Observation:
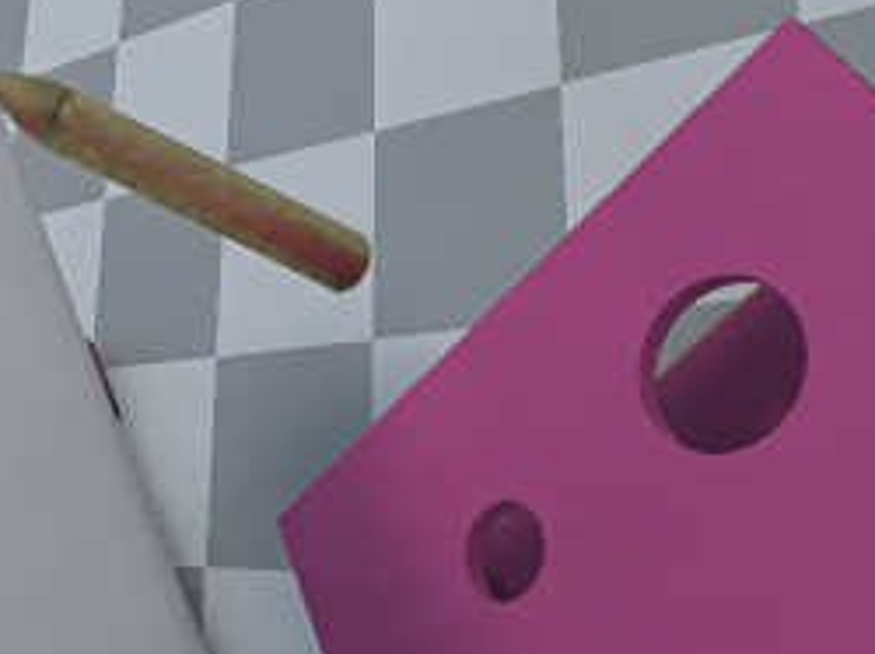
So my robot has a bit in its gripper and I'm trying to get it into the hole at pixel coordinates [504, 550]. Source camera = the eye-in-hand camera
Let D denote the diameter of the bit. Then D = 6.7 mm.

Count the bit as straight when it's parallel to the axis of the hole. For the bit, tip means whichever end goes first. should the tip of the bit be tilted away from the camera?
yes

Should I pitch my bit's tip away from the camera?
Yes.

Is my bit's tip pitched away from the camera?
No.

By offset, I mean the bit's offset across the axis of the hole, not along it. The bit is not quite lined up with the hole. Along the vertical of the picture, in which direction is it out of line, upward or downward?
Upward

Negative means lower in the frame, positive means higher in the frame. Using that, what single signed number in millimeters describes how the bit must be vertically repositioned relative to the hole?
-18.0 mm

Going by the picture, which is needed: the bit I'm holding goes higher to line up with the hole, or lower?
lower

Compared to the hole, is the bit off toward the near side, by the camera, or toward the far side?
Toward the far side, 29.1 mm.

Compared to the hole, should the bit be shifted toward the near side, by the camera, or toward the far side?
Toward the near side, 29.1 mm.

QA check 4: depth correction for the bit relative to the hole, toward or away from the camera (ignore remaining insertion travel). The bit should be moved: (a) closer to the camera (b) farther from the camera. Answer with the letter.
a
